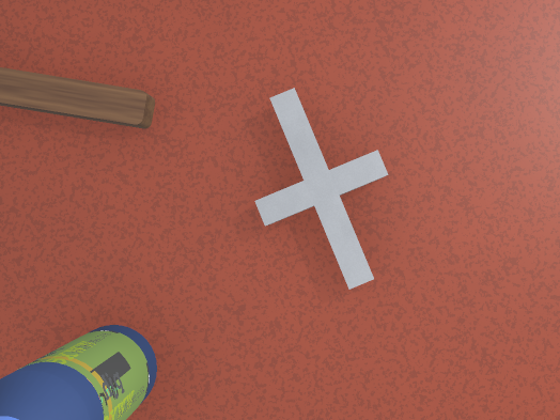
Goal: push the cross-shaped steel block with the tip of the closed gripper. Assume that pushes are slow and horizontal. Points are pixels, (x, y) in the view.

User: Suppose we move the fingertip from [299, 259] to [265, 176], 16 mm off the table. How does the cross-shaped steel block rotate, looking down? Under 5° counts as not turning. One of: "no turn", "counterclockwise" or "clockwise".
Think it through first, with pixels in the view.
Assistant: In the view, it goes mostly up.
The center of mass is at [321, 188].
The push's line passes left of the center of mass.
Pushing up, left of the center of mass, turns it clockwise.
Answer: clockwise
